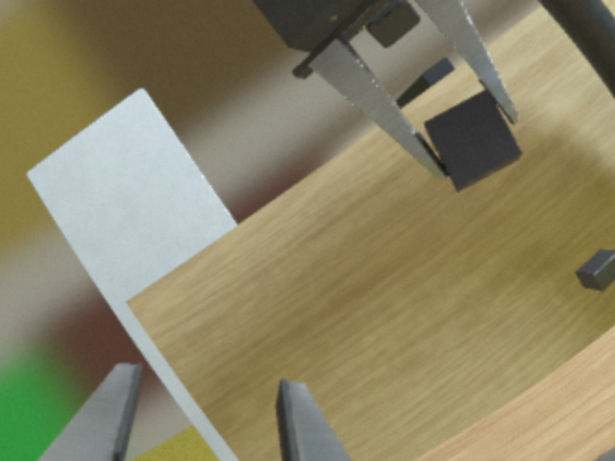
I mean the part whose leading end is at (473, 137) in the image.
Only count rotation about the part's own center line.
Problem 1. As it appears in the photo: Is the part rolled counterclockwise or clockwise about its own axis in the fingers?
Clockwise
